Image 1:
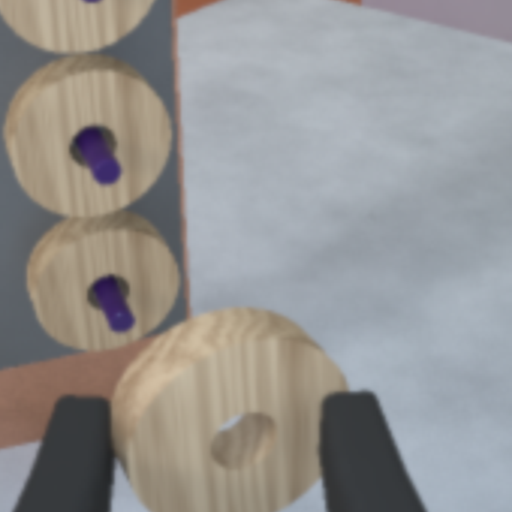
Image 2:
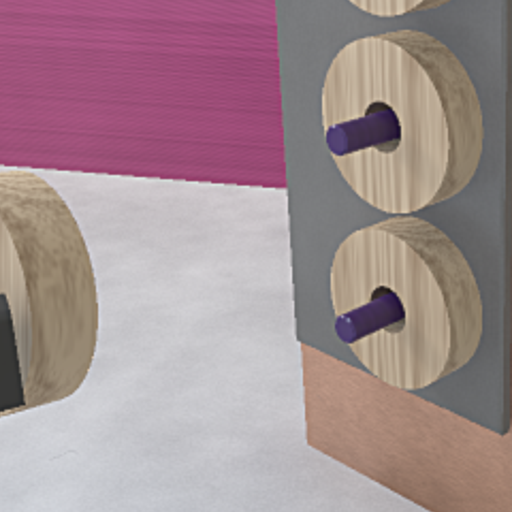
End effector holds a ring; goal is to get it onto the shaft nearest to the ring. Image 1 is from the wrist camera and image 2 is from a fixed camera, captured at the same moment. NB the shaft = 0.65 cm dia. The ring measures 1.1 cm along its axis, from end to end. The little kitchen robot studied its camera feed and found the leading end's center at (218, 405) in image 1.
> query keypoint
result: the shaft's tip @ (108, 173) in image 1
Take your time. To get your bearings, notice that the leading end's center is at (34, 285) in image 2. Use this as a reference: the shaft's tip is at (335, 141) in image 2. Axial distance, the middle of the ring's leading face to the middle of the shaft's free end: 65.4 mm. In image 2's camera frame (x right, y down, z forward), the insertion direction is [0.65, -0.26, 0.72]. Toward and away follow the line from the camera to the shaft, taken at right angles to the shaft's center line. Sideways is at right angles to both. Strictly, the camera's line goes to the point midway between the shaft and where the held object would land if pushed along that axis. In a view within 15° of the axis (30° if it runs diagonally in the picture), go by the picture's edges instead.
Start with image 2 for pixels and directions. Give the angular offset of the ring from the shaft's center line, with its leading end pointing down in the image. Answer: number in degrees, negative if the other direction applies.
+7
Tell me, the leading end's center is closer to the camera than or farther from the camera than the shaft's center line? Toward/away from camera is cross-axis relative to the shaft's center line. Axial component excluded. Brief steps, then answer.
Image 2: leading end at (34, 285), shaft at (335, 141)
Image 1: leading end at (218, 405), shaft at (108, 173)
Let g be the gap along the axis, d the offset away from image 2's camera, and s the offset downward in image 2
s ≈ 8.5 mm
In image 2 it looks 53.0 mm out along the axis: 0.77 g + 0.63 d - 0.02 s = 53.0
In image 1 it looks -3.4 mm across the axis (right is positive): -1.0 d + 0.05 s = -3.4
Solving: g = 65.9 mm, d = 3.8 mm
So: Farther
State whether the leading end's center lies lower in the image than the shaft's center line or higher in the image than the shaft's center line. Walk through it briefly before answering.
Leading end at (34, 285), shaft at (335, 141)
Gap along the axis ≈ 65.4 mm
Pushed straight on, it lands at (336, 184)
Its miss has a component of 42.2 px down in the image
Scale that way ≈ 4.95 px/mm
Offset = 42.2 / 4.95 = 8.5 mm
So: Lower
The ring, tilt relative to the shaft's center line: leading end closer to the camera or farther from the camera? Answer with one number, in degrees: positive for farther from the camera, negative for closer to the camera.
+4
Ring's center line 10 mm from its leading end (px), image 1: (242, 438)
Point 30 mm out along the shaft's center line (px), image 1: (149, 247)
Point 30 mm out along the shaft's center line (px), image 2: (211, 177)
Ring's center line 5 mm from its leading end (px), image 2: (4, 291)
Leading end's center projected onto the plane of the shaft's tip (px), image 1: (111, 209)
